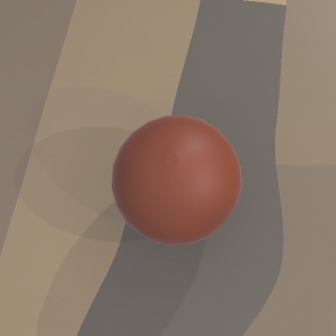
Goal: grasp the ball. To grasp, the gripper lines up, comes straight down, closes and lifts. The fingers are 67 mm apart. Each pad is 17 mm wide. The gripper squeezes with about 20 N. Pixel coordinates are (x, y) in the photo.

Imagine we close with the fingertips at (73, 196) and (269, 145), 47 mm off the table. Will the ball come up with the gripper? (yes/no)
no
